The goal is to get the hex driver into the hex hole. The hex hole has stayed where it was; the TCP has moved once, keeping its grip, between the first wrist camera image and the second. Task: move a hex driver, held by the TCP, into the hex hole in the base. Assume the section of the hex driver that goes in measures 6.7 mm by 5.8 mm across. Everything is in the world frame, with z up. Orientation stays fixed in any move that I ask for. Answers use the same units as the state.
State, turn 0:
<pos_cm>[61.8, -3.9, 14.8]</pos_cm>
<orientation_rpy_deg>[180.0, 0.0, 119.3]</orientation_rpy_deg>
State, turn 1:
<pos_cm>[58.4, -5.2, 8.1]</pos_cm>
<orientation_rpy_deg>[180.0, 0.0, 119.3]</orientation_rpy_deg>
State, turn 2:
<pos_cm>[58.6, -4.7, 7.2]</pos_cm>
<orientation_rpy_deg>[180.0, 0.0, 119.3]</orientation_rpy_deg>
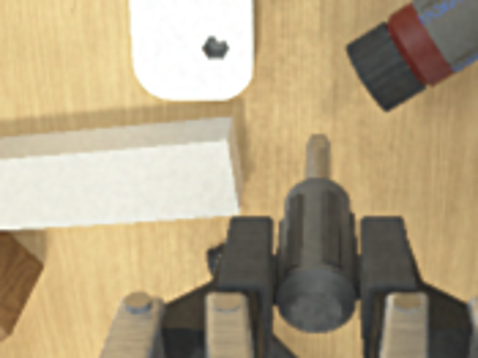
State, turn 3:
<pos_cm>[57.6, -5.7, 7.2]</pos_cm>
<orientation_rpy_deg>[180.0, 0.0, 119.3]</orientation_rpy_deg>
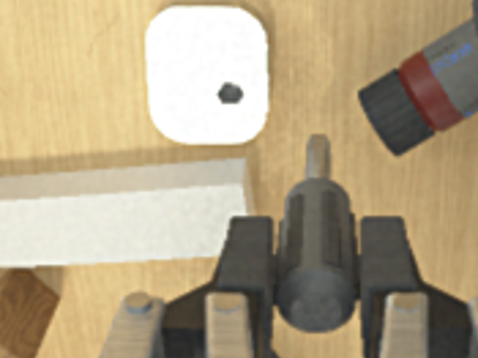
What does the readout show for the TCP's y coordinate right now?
-5.7 cm
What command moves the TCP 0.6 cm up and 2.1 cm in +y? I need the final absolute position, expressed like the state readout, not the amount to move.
[57.6, -3.6, 7.8]
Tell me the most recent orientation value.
[180.0, 0.0, 119.3]
